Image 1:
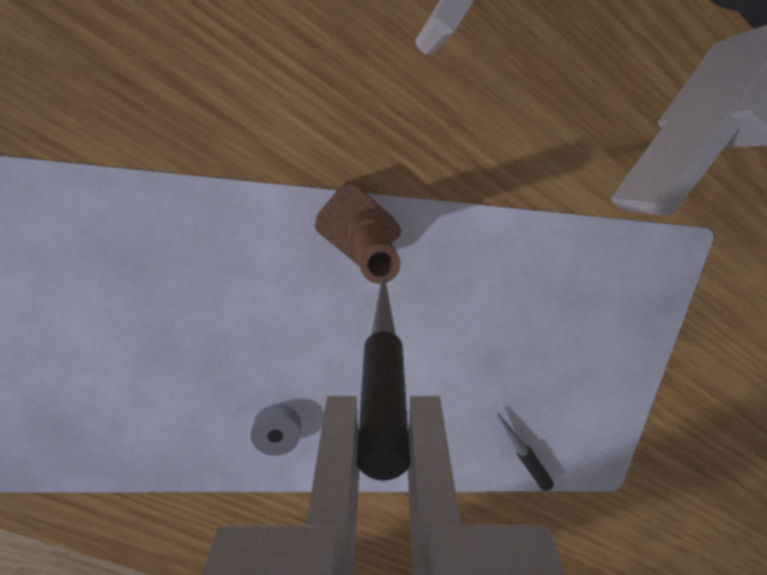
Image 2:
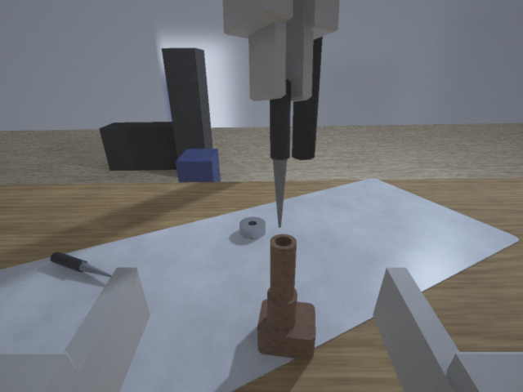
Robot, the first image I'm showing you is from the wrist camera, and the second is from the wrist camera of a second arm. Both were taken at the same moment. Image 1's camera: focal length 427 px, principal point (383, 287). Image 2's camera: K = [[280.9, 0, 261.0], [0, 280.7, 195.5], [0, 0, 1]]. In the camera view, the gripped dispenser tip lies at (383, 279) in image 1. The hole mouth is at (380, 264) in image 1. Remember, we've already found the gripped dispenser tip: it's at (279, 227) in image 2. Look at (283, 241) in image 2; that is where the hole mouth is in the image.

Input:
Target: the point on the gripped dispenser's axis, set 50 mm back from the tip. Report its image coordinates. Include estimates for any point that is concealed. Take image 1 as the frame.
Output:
(383, 367)
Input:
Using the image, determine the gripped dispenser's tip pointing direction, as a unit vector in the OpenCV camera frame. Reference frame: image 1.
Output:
[0.00, -0.49, 0.87]
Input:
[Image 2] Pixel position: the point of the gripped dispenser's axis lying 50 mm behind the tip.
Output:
(280, 141)
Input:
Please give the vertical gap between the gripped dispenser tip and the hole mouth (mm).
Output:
8.1 mm
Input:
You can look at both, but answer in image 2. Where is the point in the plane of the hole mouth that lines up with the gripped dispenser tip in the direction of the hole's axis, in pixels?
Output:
(279, 238)
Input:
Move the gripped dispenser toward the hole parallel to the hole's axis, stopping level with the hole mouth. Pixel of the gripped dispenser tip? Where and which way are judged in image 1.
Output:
(381, 273)
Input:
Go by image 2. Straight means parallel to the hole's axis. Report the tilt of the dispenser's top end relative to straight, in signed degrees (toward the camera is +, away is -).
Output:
-12°
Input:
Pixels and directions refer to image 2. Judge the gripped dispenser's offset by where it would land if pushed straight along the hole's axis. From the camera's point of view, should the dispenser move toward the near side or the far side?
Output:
Toward the near side.
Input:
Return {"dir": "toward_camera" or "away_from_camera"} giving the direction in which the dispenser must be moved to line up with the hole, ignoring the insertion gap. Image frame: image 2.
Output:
{"dir": "toward_camera"}
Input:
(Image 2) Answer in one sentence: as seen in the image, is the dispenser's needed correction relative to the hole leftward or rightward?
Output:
Its needed correction is rightward.
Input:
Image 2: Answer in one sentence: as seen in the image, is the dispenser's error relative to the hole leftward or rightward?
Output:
Its error is leftward.
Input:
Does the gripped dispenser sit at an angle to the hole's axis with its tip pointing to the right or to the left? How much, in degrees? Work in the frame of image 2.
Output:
Right, 1 degree
